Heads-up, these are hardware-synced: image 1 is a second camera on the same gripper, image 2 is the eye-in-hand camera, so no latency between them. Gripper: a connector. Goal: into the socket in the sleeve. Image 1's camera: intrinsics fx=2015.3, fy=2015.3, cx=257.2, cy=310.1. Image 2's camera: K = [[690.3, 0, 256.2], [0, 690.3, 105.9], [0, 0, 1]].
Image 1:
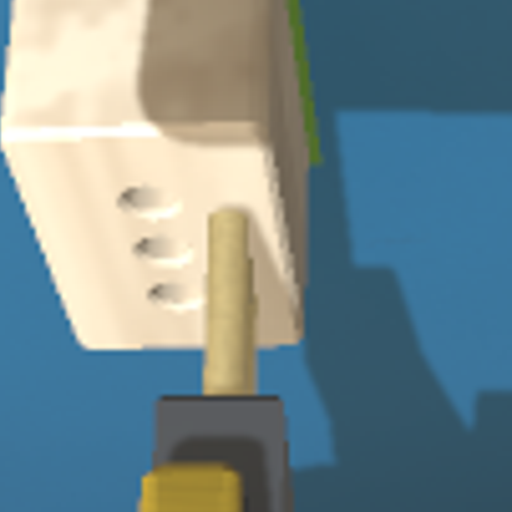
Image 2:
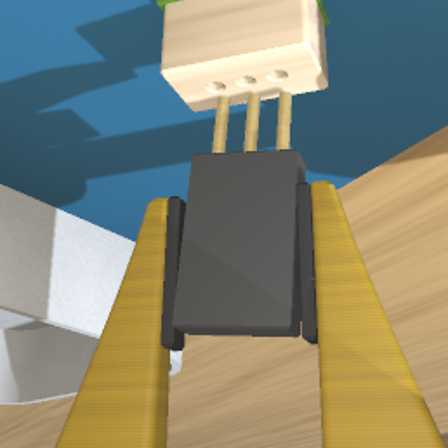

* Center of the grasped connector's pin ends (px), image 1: (233, 260)
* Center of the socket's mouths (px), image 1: (163, 251)
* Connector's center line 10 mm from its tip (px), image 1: (230, 437)
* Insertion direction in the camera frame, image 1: [0.03, -0.88, 0.47]
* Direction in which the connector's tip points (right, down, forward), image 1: [0.01, -0.92, 0.39]
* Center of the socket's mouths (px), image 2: (245, 81)
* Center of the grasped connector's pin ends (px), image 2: (254, 96)
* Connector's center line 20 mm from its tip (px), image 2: (245, 217)
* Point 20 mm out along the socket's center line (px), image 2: (246, 203)
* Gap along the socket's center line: 0.0006 m
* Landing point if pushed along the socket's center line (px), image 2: (254, 93)
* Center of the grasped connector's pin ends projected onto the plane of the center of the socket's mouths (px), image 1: (234, 249)

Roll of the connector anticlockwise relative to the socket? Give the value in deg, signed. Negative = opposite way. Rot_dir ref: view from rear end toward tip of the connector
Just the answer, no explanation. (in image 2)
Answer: -3

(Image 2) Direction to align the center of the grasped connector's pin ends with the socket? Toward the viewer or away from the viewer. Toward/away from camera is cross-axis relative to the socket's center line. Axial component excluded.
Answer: Toward

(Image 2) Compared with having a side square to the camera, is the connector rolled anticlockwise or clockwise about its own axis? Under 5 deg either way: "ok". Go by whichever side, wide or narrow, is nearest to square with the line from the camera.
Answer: Anticlockwise

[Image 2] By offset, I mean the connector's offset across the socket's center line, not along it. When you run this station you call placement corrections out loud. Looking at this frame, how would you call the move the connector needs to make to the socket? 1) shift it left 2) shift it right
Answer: 1

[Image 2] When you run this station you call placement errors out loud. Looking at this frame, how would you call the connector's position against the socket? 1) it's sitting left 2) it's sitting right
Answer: 2

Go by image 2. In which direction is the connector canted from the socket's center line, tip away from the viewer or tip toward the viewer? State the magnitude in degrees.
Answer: 2 deg toward

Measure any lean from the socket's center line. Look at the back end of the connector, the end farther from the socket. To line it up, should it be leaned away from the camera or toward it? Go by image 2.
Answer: Toward it

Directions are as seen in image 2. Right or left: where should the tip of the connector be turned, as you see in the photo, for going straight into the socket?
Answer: left

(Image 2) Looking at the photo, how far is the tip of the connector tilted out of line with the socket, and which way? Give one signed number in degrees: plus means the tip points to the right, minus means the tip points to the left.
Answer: 4°

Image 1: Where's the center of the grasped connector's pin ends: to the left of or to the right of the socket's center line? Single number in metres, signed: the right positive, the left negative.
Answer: +0.0038
